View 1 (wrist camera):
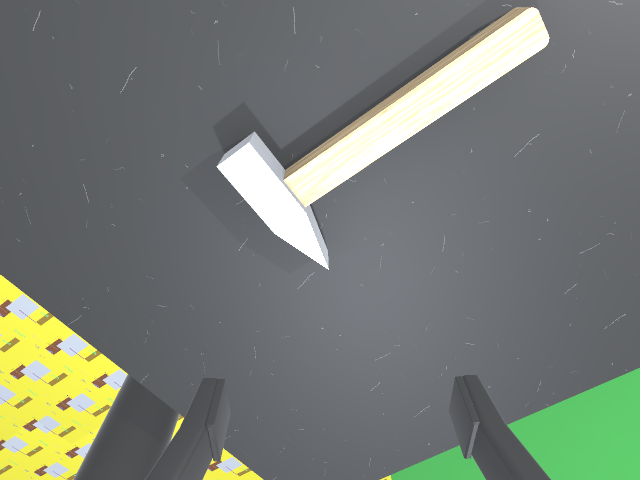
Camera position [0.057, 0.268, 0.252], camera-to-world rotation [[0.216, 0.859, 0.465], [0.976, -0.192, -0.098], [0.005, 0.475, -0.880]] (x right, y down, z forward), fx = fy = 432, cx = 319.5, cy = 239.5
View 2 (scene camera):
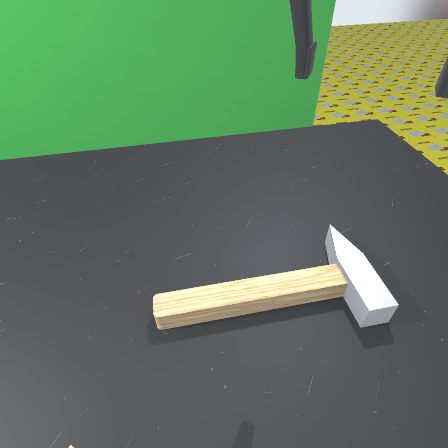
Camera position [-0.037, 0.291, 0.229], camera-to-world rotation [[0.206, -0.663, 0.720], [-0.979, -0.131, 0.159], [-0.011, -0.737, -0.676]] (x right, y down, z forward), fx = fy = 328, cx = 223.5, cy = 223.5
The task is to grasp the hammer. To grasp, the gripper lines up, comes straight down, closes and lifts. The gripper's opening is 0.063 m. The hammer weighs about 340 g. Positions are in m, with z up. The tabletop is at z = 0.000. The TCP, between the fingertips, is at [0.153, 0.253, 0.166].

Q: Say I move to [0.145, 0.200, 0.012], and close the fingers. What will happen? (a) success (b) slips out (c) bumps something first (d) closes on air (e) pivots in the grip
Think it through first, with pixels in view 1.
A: Open fingertips: [185, 197] and [291, 195]
Their height above the table: 0.012 m
Way in: a finger hits the hammer at [291, 213].
Answer: c
